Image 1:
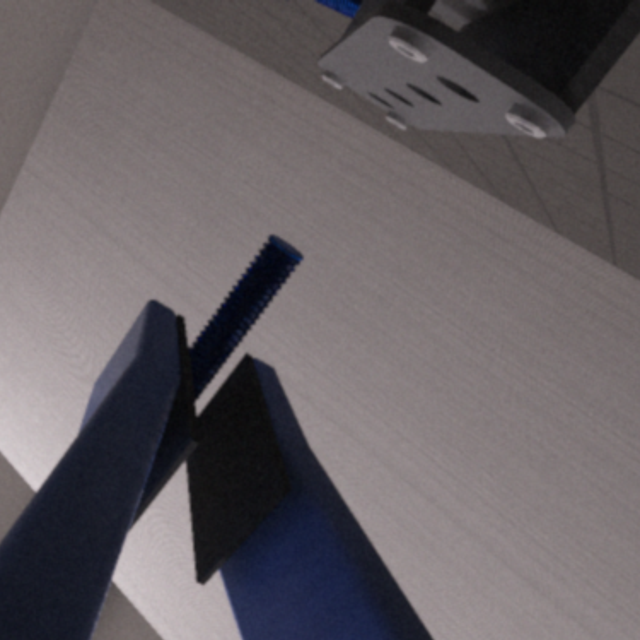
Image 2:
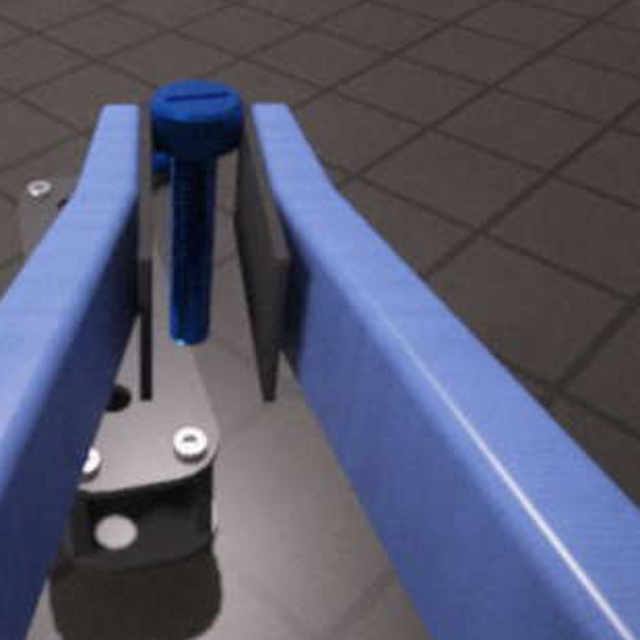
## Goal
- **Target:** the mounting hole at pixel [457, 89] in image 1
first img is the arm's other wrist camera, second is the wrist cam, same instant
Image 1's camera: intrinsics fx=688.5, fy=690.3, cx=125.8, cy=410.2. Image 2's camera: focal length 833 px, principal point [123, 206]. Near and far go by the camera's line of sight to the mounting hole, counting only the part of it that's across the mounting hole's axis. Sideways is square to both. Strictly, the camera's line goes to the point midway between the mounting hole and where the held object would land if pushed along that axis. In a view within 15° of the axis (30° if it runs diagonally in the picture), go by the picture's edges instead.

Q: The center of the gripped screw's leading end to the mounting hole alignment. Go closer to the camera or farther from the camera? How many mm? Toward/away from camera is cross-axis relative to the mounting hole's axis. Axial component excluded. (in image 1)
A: 17.7 mm farther
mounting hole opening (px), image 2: [112, 397]
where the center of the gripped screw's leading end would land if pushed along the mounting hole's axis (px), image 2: [190, 461]
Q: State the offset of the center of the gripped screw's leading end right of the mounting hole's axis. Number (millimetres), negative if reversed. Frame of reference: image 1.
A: -7.2
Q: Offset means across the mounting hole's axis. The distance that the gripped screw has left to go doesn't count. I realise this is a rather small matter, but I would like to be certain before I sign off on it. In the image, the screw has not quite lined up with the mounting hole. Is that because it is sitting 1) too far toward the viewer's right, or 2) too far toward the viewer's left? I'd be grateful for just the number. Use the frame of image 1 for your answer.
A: 2
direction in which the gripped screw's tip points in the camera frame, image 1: [0.51, -0.73, -0.46]
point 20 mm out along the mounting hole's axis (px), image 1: [369, 215]
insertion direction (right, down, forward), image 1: [0.48, -0.77, -0.41]
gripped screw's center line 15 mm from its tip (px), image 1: [224, 331]
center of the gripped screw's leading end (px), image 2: [189, 333]
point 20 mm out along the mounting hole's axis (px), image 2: [105, 313]
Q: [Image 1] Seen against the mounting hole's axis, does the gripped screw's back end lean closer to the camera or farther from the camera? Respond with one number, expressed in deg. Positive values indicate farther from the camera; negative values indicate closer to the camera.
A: 3
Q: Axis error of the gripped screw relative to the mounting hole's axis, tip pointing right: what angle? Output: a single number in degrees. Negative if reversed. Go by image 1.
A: 3
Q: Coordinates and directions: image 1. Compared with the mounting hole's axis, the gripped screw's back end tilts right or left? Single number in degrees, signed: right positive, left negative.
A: -3
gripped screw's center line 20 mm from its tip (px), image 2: [193, 214]
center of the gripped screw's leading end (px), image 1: [287, 245]
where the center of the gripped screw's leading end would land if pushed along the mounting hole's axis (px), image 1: [424, 38]
